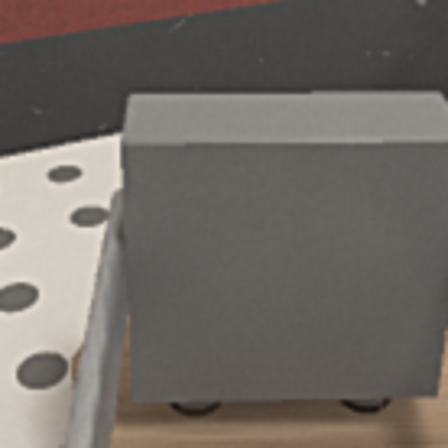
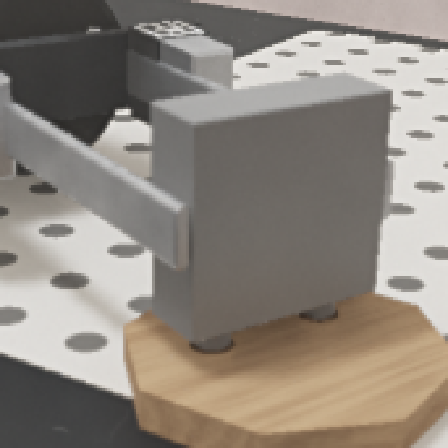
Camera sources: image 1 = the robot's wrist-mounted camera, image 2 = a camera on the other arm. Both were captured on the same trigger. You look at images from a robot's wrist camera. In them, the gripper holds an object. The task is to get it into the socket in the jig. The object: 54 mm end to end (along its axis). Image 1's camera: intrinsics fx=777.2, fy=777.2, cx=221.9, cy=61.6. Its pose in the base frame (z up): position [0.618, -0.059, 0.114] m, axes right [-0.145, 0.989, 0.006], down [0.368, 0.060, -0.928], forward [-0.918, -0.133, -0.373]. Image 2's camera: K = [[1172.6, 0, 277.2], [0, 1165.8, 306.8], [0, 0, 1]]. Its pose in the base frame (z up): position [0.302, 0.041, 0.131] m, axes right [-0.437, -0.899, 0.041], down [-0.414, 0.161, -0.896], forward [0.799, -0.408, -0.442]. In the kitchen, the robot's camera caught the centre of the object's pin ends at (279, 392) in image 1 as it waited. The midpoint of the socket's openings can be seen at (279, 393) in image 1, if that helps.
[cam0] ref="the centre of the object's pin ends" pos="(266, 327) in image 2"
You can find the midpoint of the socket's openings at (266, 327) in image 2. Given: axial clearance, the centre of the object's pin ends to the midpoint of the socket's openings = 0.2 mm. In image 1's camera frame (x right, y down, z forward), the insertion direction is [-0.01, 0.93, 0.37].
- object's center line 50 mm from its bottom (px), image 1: (290, 138)
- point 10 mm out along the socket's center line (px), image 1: (281, 348)
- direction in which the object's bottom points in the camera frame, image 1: [-0.01, 0.93, 0.37]
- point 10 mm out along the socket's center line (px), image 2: (267, 288)
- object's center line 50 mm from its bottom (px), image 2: (275, 113)
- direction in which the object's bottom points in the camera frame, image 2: [-0.04, 0.90, 0.44]
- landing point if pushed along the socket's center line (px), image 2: (266, 327)
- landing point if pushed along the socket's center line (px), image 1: (279, 393)
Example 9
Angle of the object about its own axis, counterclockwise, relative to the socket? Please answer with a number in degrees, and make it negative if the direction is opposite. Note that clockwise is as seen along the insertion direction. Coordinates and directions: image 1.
0
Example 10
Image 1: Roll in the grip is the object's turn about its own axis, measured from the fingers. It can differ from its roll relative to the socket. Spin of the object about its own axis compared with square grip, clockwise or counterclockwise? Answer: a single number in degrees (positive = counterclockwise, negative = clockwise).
0
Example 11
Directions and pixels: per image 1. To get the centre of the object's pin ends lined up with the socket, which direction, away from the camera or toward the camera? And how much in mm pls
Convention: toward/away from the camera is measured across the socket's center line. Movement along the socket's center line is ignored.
0 mm
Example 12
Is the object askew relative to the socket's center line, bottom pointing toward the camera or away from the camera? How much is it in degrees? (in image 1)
0 deg
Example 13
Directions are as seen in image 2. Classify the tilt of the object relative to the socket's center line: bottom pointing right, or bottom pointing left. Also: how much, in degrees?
0 deg
